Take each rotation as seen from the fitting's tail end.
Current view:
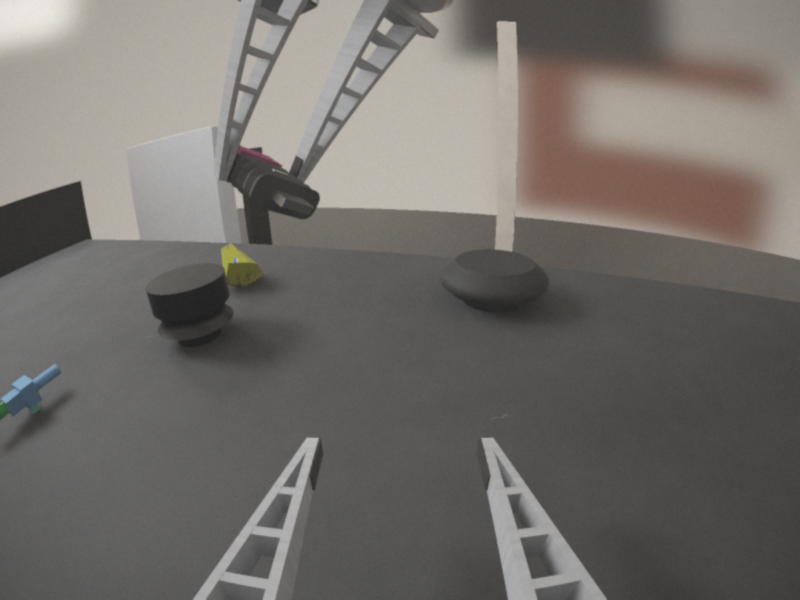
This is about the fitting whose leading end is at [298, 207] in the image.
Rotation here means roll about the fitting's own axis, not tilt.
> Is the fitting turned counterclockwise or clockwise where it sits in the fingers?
counterclockwise

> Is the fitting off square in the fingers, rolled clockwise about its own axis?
no
